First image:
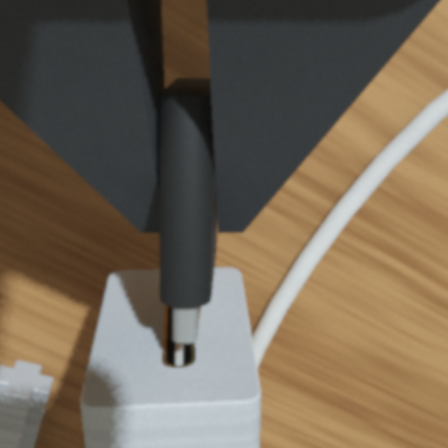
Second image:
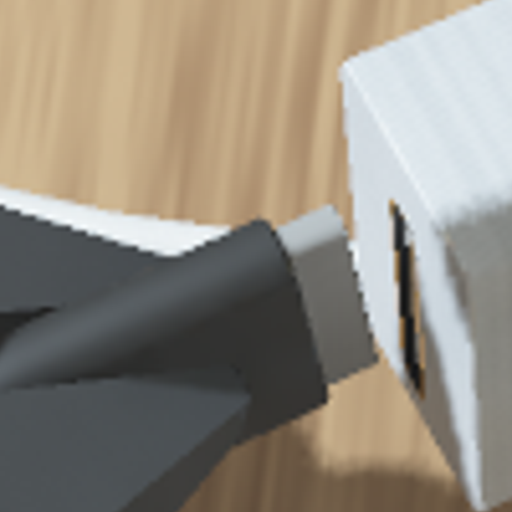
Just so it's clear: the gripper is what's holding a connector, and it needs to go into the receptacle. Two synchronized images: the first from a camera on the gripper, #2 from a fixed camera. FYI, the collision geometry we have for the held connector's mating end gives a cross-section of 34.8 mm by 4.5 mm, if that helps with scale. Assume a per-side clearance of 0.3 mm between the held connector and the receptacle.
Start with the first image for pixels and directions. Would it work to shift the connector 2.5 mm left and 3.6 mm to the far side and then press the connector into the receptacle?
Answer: Not yet. Swing the connector's back end 2.1 deg left and 5.7 deg to the near side, pivoting on its leading end. Turn it 4.4 deg counterclockwise, as seen from its back end. Then make that move, and slide it straight in.
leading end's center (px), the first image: (190, 304)
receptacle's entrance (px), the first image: (179, 317)
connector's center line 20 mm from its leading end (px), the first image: (191, 211)
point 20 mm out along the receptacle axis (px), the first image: (176, 231)
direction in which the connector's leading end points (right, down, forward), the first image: [-0.03, 0.95, 0.32]
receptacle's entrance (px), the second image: (408, 302)
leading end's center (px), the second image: (357, 285)
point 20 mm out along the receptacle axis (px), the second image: (248, 371)
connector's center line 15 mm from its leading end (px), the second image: (236, 340)
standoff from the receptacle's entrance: 5.0 mm
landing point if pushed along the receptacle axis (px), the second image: (397, 267)
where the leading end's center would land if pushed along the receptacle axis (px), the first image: (191, 325)
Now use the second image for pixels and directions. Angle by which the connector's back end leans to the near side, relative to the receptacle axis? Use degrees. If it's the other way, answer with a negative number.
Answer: -6.0
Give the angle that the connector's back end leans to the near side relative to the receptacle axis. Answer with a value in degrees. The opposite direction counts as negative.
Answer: -6.0
